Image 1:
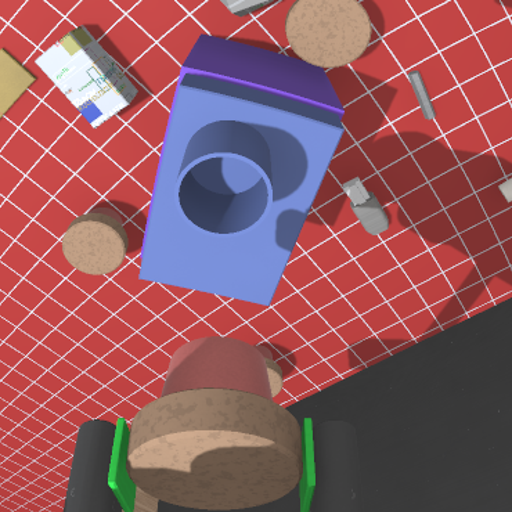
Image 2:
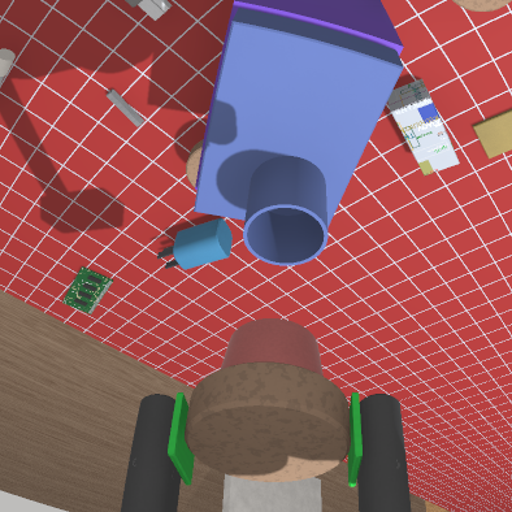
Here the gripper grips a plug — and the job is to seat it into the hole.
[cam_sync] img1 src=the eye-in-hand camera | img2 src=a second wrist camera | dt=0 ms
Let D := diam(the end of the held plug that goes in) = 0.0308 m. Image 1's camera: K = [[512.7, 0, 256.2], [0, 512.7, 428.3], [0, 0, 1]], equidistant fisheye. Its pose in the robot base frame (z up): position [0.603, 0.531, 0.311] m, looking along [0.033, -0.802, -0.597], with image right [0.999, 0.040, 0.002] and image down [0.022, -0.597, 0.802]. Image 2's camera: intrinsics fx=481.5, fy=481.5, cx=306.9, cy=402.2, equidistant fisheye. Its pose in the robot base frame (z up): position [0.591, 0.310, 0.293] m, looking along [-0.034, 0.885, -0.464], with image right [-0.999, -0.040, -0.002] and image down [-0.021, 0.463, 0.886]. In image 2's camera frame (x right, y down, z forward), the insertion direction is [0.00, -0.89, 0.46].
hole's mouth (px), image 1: (223, 196)
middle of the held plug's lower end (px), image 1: (218, 367)
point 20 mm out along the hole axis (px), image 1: (220, 224)
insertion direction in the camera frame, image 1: [0.00, -0.80, 0.60]
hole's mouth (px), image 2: (285, 236)
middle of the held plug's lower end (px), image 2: (273, 349)
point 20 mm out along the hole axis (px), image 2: (283, 272)
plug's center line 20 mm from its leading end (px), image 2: (269, 405)
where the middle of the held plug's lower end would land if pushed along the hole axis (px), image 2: (281, 204)
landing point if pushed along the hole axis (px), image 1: (227, 237)
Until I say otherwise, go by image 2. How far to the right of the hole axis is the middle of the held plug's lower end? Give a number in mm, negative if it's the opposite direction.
-2.2
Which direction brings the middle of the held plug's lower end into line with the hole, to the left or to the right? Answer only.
right
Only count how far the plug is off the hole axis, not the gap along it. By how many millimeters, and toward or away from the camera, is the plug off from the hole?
17.2 mm toward the camera.
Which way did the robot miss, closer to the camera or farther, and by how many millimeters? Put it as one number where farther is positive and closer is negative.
-17.2 mm
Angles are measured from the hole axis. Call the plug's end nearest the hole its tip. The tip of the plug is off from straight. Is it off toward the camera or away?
away
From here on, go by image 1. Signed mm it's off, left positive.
-2.9 mm
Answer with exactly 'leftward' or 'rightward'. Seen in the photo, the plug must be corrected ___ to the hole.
leftward
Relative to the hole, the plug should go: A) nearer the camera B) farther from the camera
A
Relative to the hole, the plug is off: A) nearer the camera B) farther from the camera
B
